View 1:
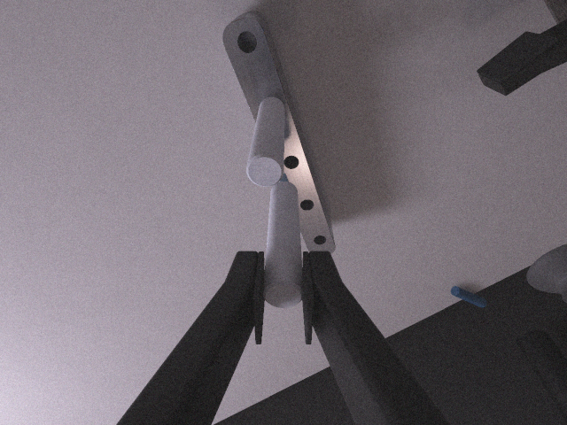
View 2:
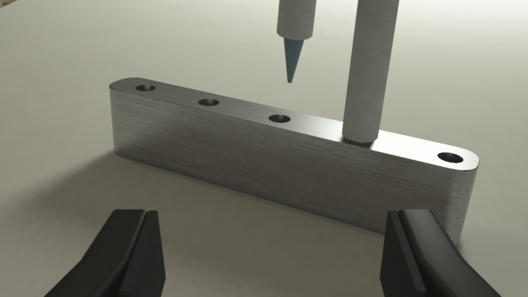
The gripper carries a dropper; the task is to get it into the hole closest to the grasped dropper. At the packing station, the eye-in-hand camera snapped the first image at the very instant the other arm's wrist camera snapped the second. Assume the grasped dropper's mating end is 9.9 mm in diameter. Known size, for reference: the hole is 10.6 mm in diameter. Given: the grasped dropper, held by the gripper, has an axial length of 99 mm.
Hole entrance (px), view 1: (291, 162)
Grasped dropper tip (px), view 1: (284, 174)
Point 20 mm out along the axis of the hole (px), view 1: (291, 177)
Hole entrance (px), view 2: (279, 118)
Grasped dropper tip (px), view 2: (289, 82)
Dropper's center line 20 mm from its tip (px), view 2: (293, 40)
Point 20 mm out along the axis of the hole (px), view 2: (282, 77)
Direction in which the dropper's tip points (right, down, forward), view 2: [-0.08, 0.90, 0.44]
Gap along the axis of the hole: 17.1 mm
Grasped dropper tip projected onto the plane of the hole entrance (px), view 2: (287, 116)
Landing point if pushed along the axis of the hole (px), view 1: (284, 161)

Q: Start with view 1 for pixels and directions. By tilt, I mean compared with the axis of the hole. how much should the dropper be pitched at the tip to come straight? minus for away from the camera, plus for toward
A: +2°

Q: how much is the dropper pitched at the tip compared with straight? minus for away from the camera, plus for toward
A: -2°

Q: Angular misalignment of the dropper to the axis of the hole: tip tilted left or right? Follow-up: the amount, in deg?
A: 0°

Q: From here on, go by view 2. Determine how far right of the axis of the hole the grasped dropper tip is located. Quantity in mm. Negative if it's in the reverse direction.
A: +3.5
